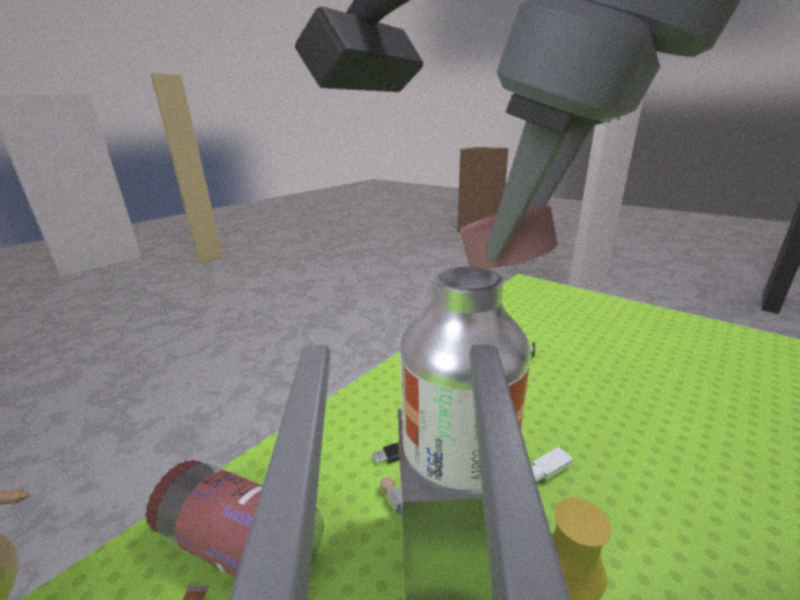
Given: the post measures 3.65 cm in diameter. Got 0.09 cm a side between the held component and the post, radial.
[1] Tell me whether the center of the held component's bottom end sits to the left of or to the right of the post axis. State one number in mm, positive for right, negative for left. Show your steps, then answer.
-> Bottom at (511, 253), post at (467, 277)
Gap along the axis ≈ 13.0 mm
Pushed straight on, it lands at (509, 278)
Its miss has a component of 41.8 px right
Scale that way ≈ 2.0 px/mm
Offset = 41.8 / 2.0 = 20.9 mm
=> 20.9
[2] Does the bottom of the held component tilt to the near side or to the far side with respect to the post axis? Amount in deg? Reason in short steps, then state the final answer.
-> Bottom at (511, 253)
10 mm back along its center line: (507, 234)
If it were straight, that would be at (513, 234)
The difference has a component of 0.5 px to the far side
At about 0.56 px/mm, that's 0.5 / 0.56 = 0.9 mm
Its top leans asin(0.9 / 10) = 5° that way, so its bottom points to the near side
=> Near side, 5°
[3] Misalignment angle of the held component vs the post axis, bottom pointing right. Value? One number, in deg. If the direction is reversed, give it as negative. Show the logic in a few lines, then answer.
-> Bottom at (511, 253)
10 mm back along its center line: (507, 234)
If it were straight, that would be at (513, 234)
The difference has a component of 6.1 px left
At about 2.13 px/mm, that's 6.1 / 2.13 = 2.9 mm
Its top leans asin(2.9 / 10) = 17° that way, so its bottom points right
=> 17
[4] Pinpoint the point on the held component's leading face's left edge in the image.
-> (468, 263)
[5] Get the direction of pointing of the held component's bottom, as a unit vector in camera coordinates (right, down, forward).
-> [0.28, 0.92, 0.26]
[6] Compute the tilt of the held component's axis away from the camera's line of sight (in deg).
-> 77°
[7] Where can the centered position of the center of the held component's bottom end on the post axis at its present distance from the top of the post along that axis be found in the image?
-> (468, 253)
